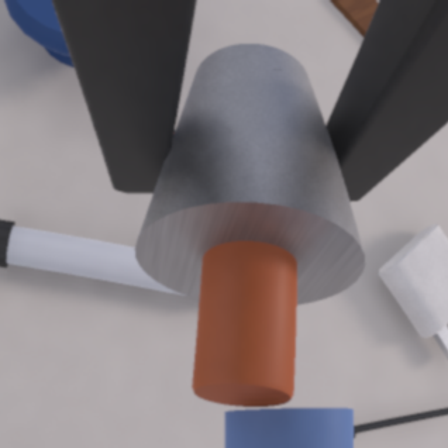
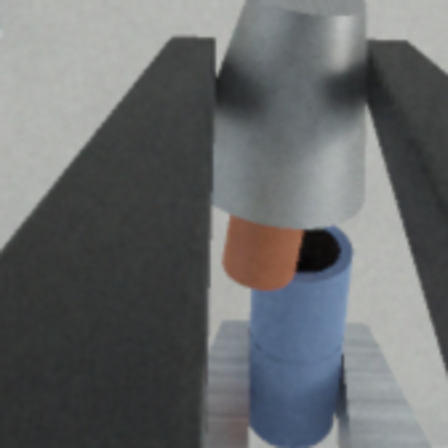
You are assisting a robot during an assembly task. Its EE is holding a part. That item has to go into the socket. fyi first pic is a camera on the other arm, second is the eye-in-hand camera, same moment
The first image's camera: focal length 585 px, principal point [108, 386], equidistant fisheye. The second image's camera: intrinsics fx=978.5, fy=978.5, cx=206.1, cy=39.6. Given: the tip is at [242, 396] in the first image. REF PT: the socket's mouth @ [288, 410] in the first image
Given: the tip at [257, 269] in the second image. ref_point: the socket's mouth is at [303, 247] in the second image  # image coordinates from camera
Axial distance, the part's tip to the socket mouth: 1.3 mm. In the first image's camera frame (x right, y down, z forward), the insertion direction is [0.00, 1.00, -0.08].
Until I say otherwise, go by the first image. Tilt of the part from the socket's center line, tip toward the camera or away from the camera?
Toward
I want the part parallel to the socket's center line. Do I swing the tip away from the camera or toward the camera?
Away
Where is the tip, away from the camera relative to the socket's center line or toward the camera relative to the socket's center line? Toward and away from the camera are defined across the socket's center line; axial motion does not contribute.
Toward
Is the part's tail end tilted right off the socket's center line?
Yes
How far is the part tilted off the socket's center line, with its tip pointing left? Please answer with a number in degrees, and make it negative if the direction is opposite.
+5
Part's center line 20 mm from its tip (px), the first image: [250, 229]
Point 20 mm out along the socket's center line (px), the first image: [281, 248]
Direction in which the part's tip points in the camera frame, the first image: [-0.12, 0.97, -0.23]
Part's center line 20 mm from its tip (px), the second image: [279, 150]
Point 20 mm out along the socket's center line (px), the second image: [311, 141]
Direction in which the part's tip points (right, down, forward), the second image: [-0.14, 0.93, 0.35]
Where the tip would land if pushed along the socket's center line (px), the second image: [257, 276]
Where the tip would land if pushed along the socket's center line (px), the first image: [242, 408]
